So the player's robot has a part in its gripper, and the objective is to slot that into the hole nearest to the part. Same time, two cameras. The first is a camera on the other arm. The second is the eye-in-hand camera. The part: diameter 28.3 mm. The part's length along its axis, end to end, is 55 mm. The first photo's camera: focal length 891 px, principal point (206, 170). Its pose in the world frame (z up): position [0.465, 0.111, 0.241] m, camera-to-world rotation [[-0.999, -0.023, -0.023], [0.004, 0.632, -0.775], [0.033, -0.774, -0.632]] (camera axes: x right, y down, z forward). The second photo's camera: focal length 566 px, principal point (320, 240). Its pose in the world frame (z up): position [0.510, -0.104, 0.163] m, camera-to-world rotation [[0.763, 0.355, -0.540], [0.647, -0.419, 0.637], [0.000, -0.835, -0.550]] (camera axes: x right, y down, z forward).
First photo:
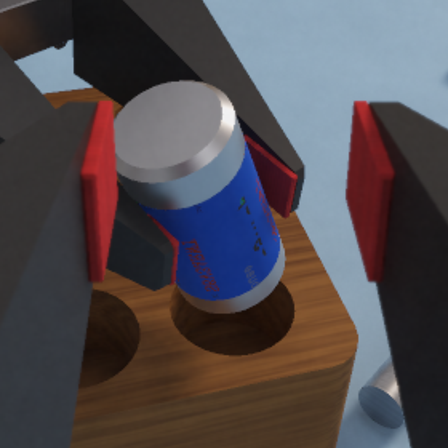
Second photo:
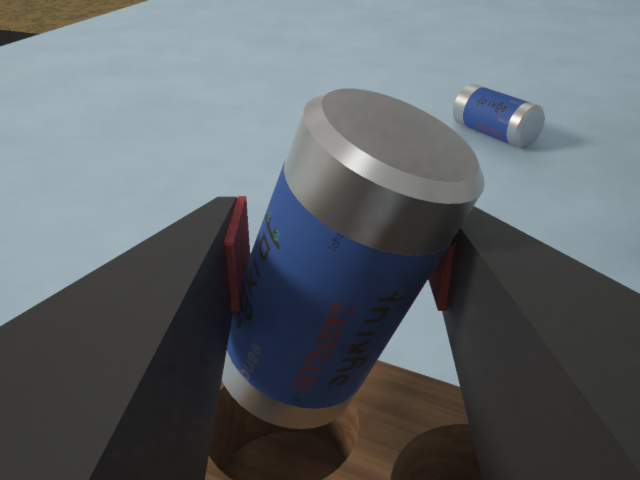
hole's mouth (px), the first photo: (232, 306)
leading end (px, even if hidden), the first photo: (231, 268)
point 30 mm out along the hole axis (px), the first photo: (238, 222)
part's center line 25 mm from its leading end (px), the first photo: (205, 210)
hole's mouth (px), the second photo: (281, 419)
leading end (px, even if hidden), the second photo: (284, 371)
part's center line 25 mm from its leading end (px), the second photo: (327, 281)
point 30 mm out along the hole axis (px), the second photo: (275, 312)
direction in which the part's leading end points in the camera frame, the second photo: [-0.34, 0.75, 0.57]
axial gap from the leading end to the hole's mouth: 15 mm
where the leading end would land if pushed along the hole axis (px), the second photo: (286, 419)
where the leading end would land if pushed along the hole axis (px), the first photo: (229, 308)

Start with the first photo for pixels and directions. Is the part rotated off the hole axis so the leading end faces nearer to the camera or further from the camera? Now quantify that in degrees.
11.7° further

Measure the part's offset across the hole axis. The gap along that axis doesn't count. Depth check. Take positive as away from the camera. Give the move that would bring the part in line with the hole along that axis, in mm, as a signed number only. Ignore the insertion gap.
+1

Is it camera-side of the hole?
Yes.

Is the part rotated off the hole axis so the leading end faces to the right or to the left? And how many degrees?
16.5° right

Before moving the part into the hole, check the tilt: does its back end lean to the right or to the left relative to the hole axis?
left

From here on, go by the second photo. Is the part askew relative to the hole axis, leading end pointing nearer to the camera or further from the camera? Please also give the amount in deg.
5.8° further

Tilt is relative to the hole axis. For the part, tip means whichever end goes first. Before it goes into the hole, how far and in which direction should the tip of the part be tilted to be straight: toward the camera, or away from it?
5.8° toward the camera
